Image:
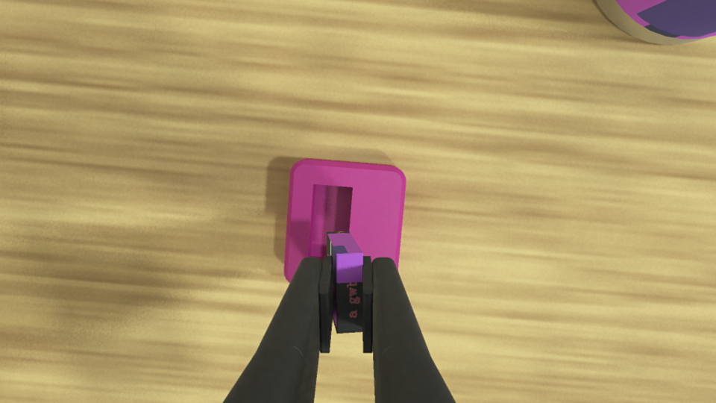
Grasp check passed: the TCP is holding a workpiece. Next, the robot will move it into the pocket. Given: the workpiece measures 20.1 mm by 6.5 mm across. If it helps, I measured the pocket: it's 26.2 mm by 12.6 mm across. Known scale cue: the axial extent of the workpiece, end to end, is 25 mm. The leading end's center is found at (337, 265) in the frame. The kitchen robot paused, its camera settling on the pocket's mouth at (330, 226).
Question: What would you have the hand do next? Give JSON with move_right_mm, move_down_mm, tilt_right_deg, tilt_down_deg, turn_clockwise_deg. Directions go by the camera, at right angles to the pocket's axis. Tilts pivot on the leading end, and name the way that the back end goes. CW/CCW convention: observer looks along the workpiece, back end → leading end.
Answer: {"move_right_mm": -3.0, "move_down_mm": -8.6, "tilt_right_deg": -9, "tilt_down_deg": -2, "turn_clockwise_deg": 5}
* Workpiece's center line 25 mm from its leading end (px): (349, 293)
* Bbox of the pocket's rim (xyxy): [307, 184, 352, 267]
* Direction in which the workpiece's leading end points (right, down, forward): [-0.16, -0.15, 0.98]
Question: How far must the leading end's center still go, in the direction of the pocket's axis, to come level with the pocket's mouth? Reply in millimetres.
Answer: Unclear from nearly end-on: about 11 to 28 mm. A side view would settle it.
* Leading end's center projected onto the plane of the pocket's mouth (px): (339, 252)
